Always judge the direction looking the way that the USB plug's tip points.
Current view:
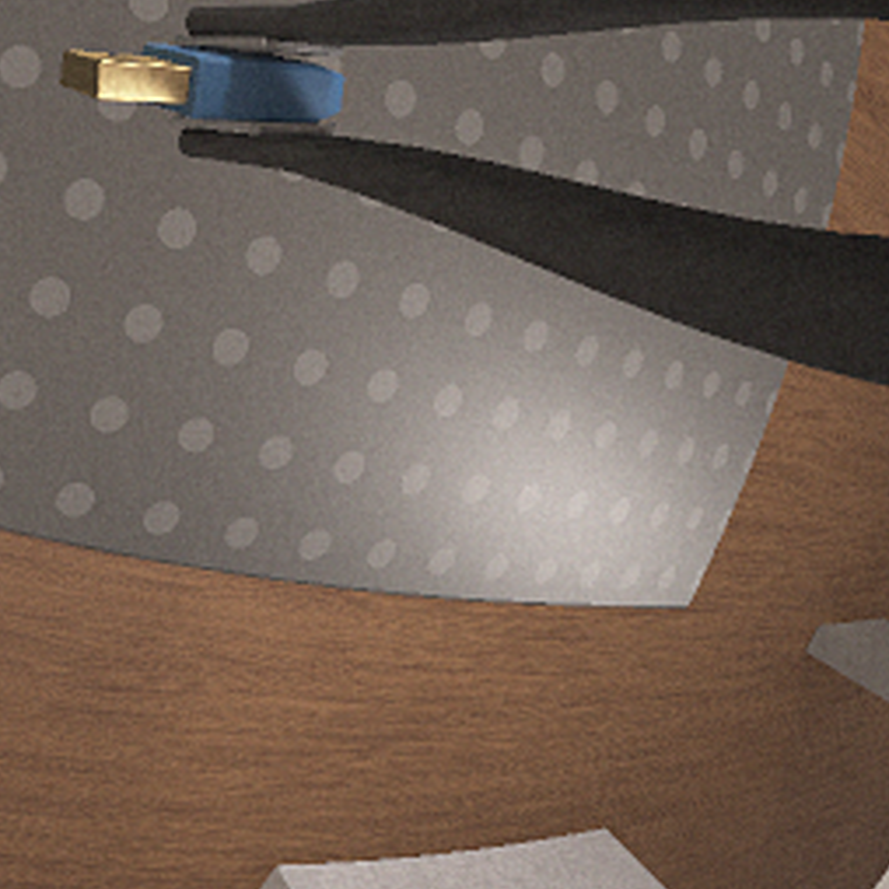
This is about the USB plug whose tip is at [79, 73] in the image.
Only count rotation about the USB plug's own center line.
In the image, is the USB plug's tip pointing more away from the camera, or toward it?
Toward

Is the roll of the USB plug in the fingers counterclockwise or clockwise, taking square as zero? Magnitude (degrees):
Counterclockwise, 6 deg
